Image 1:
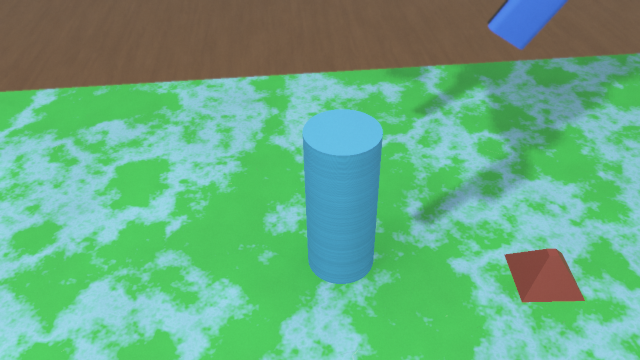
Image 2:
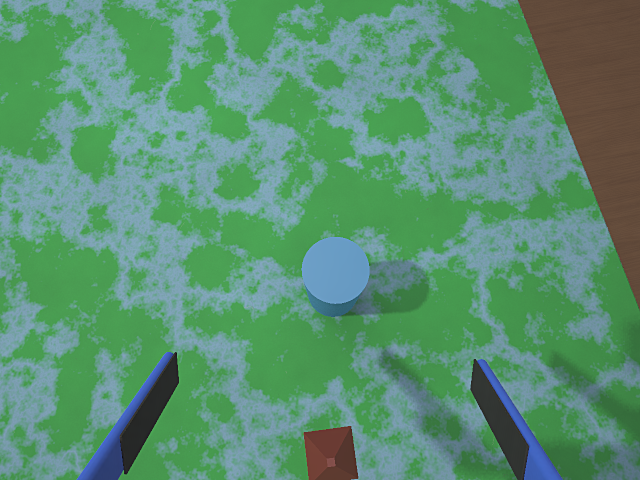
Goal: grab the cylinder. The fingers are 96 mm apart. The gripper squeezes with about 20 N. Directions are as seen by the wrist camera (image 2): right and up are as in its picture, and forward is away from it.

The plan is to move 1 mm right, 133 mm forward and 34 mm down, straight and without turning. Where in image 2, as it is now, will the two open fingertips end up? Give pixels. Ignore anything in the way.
(248, 360) and (400, 363)

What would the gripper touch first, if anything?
Nothing

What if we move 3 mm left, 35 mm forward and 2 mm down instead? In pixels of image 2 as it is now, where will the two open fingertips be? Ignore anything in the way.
(197, 346) and (434, 351)

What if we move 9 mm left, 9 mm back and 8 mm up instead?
(138, 349) and (450, 356)

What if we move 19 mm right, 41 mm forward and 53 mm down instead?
(253, 464) and (482, 470)

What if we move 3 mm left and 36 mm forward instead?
(199, 341) and (434, 347)

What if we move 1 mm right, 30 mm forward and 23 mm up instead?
(204, 288) and (447, 293)

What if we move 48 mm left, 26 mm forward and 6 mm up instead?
(77, 332) and (324, 337)

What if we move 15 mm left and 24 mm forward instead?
(159, 349) and (410, 355)
